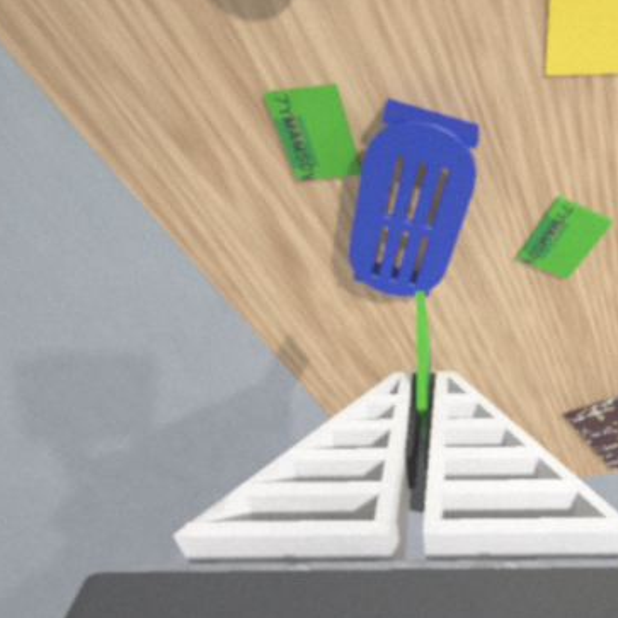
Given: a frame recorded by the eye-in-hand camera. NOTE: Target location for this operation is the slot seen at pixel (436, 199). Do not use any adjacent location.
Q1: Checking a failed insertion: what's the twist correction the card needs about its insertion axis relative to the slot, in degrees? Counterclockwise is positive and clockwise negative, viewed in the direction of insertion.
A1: -16.7°
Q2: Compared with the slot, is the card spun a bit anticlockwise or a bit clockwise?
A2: anticlockwise
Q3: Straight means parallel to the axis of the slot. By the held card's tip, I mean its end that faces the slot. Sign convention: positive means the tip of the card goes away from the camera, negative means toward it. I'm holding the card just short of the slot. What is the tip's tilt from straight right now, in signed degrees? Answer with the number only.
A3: -11.7
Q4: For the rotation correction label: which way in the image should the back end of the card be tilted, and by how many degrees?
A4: Left, 7.2°
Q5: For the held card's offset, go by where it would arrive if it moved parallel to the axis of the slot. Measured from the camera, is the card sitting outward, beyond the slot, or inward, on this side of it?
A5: Inward
